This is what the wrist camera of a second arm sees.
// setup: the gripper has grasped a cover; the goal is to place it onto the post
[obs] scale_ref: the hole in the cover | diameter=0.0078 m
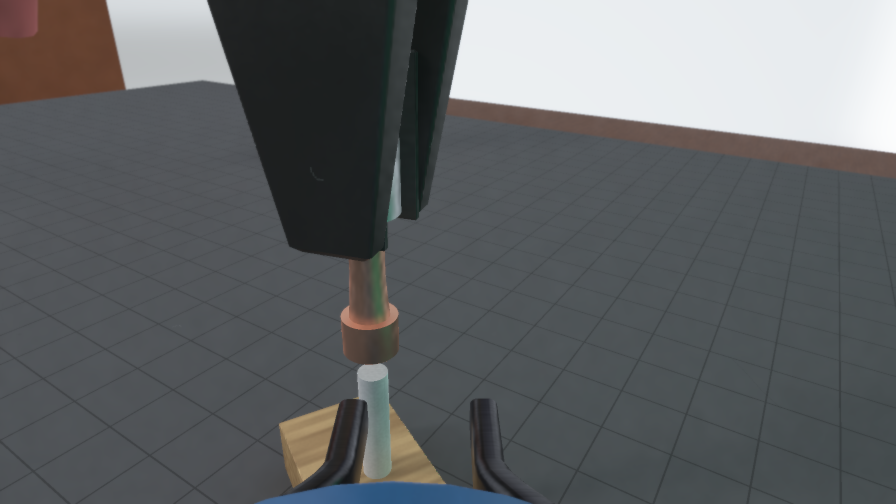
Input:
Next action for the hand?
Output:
It's lined up and straight, so guide it straight on.
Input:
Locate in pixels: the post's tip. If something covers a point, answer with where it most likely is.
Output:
(372, 371)
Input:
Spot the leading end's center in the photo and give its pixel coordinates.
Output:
(371, 348)
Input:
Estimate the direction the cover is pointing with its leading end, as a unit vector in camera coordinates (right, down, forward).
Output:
[-0.02, 0.91, 0.42]
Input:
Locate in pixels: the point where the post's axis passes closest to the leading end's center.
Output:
(371, 348)
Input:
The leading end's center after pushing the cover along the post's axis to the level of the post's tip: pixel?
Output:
(372, 371)
